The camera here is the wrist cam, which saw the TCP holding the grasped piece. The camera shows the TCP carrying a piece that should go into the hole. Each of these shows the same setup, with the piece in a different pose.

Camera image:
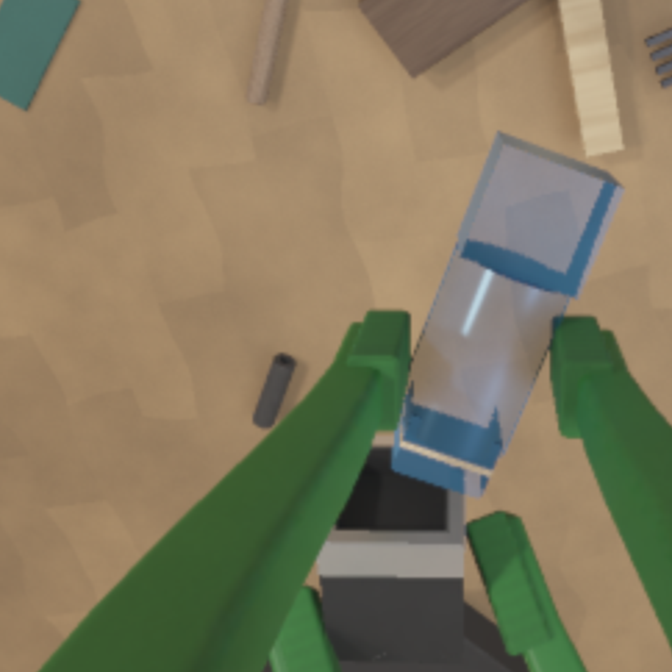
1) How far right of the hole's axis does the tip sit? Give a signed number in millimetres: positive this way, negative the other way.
6.4
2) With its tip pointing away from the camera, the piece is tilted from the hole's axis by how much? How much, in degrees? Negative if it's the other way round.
-19
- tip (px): (435, 462)
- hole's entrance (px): (394, 486)

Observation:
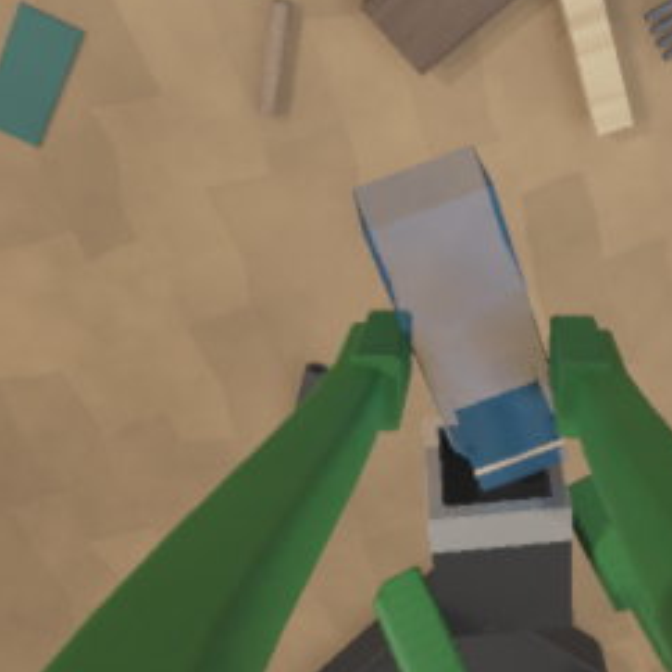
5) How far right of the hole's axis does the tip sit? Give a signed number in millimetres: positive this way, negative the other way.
3.7
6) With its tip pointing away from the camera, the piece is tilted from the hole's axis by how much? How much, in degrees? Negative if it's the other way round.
0
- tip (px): (514, 446)
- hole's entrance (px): (492, 460)

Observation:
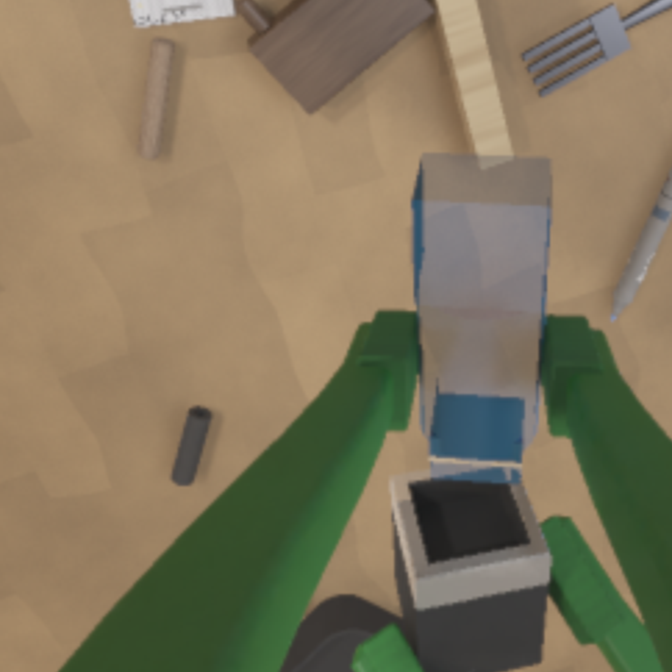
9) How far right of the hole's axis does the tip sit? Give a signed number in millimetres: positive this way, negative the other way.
1.6
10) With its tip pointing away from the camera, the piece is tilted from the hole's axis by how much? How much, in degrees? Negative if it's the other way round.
0
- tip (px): (478, 449)
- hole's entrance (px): (467, 512)

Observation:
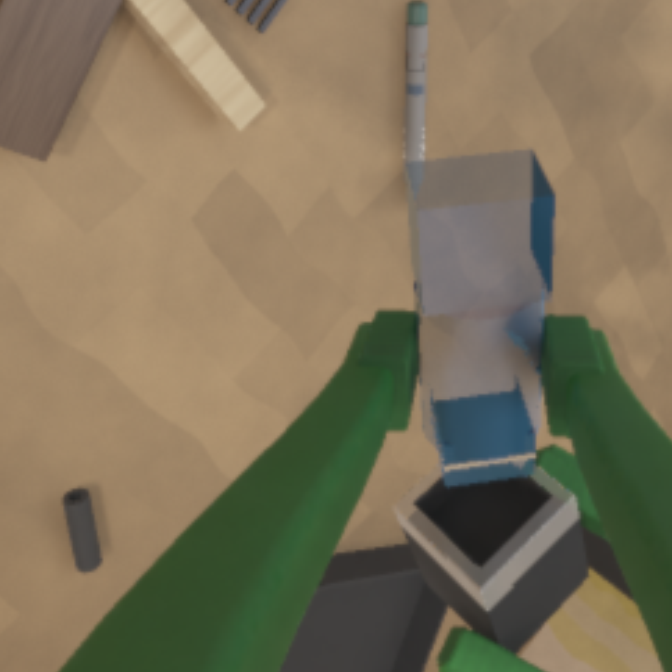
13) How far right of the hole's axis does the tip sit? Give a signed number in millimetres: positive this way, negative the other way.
2.3
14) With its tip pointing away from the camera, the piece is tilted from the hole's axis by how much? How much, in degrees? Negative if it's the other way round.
-9
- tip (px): (481, 449)
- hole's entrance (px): (482, 500)

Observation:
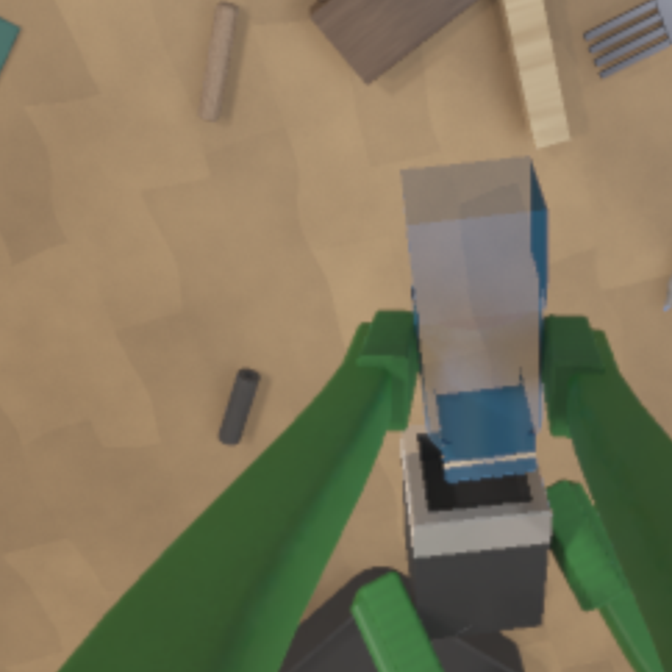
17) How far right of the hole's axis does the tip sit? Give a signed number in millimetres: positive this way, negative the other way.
2.0
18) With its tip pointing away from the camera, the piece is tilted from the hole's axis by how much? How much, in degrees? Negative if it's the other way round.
4
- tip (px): (484, 443)
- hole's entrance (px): (472, 466)

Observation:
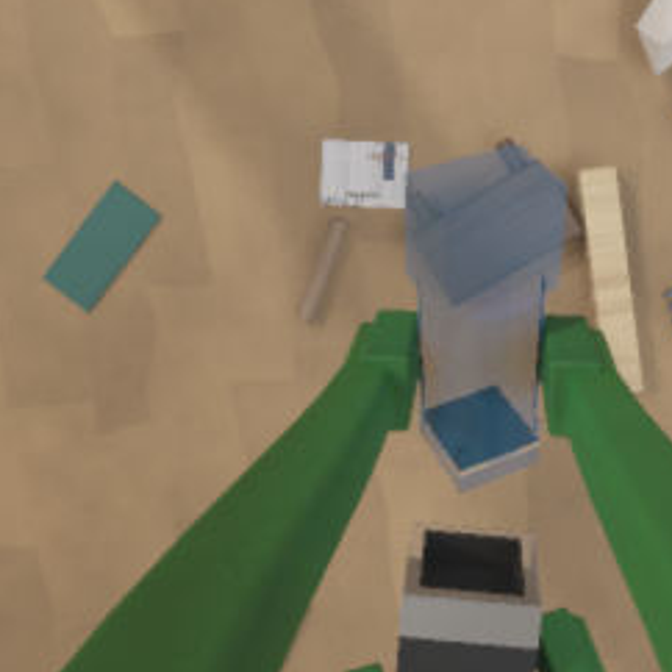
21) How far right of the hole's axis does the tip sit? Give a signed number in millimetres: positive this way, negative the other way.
-0.8
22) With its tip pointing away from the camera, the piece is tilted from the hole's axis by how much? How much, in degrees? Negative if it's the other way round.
20
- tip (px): (477, 448)
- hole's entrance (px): (472, 561)

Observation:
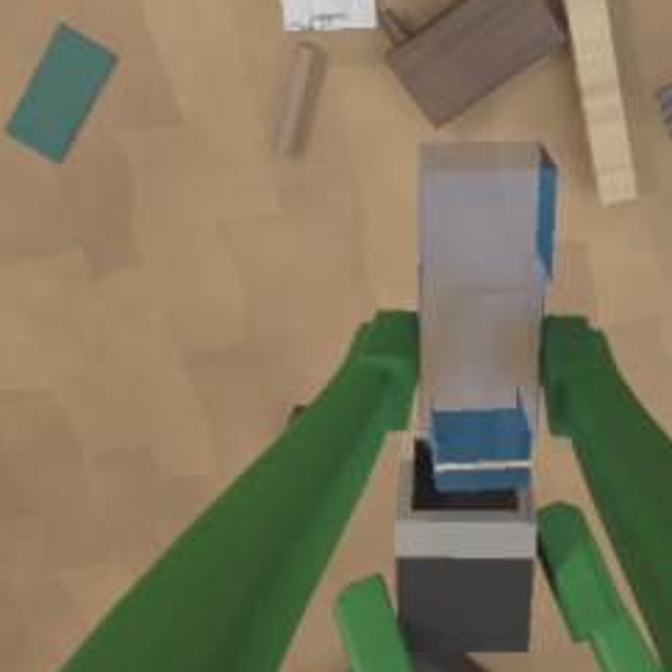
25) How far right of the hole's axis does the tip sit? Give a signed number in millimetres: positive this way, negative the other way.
2.1
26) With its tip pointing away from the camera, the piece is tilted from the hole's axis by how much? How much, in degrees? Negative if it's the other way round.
-6
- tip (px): (477, 462)
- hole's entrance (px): (464, 472)

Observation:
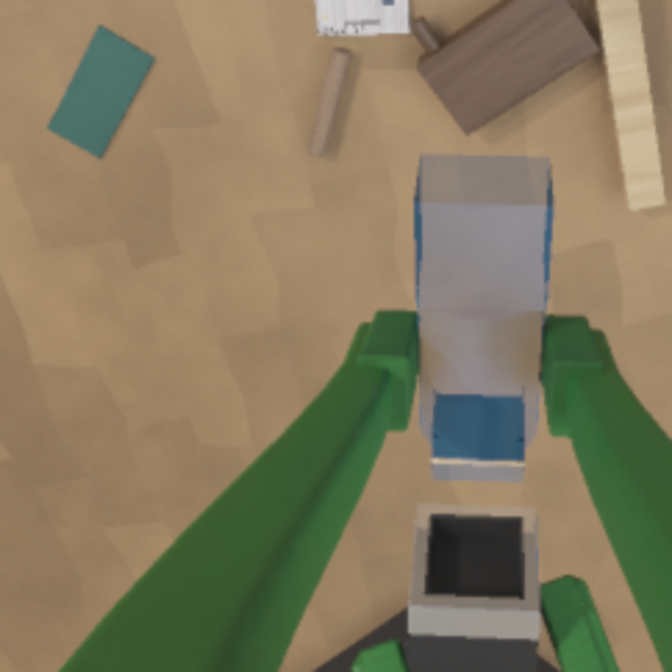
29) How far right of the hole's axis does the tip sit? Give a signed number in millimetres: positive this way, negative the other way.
0.0
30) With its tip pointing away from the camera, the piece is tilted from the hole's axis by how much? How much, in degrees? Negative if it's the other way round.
0
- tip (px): (477, 448)
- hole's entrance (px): (475, 554)
